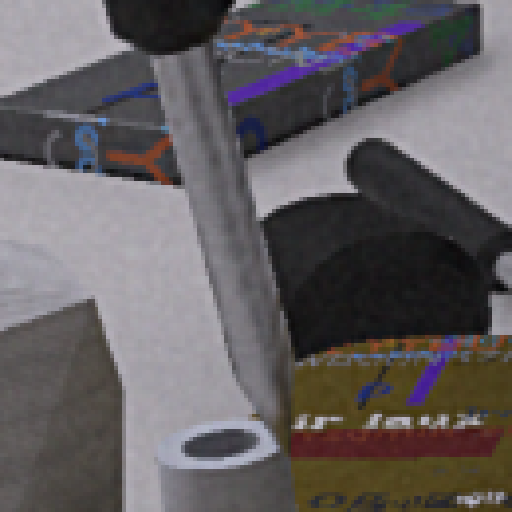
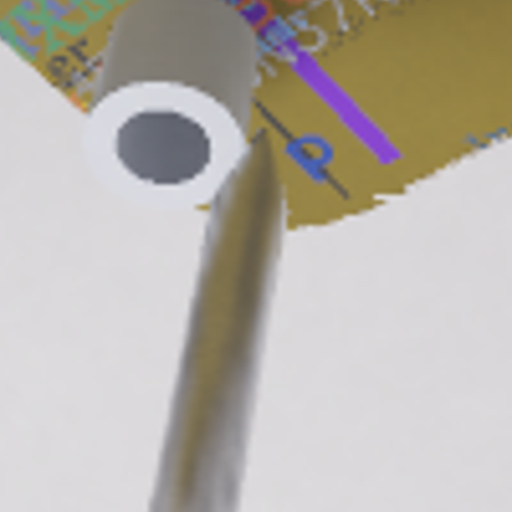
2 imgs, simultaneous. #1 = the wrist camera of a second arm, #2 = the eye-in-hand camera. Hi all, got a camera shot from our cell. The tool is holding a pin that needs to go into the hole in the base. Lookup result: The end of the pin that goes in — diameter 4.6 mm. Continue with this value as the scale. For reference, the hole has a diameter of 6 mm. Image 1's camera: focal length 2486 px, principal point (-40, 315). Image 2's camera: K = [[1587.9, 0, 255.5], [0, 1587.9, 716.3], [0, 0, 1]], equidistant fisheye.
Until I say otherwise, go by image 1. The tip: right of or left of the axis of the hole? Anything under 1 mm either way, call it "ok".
Right
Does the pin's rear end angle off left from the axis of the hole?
Yes
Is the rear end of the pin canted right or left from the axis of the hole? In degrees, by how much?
Left, 6°
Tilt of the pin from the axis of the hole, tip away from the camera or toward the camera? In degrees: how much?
Away, 1°
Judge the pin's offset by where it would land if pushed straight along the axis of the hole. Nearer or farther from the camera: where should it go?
farther
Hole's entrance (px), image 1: (220, 444)
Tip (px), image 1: (287, 454)
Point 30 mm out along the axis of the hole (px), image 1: (166, 60)
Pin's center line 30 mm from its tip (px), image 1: (187, 71)
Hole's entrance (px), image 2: (162, 147)
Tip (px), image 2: (263, 131)
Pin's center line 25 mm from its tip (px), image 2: (203, 458)
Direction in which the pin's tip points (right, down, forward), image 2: [0.13, -0.89, 0.44]
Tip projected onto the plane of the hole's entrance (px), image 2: (264, 129)
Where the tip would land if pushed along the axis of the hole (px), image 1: (287, 456)
